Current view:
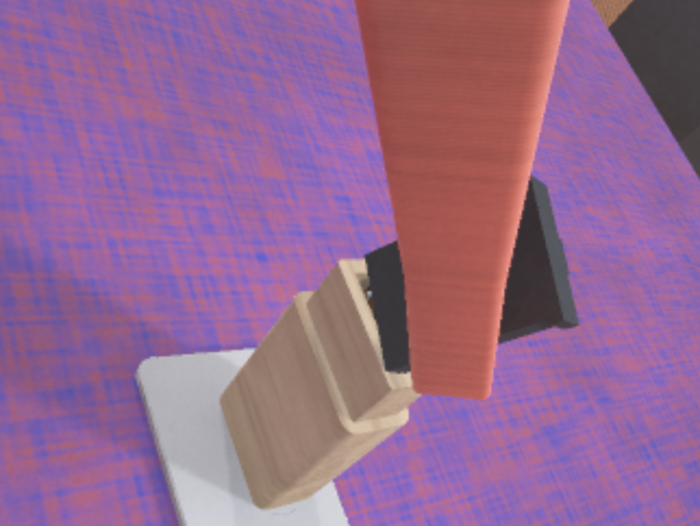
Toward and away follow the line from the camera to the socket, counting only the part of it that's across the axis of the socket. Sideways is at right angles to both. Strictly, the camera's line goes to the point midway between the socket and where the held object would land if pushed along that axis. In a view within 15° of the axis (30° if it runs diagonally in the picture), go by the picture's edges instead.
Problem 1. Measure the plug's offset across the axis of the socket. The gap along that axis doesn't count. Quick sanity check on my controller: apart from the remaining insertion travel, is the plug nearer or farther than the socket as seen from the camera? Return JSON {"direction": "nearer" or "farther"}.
{"direction": "nearer"}

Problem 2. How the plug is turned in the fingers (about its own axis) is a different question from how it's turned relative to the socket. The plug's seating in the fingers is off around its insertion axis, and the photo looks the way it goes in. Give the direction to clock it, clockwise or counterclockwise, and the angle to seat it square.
clockwise, 31.5°

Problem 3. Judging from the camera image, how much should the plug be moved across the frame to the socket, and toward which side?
1.2 mm toward the right

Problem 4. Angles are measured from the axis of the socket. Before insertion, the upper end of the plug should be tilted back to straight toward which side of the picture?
Left

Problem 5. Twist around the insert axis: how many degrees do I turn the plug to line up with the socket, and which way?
2.7°, counterclockwise

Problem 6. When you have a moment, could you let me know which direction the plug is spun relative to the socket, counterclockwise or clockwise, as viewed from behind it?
Clockwise

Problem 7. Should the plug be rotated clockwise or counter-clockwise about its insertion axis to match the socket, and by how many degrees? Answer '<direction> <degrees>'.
counter-clockwise 2.7
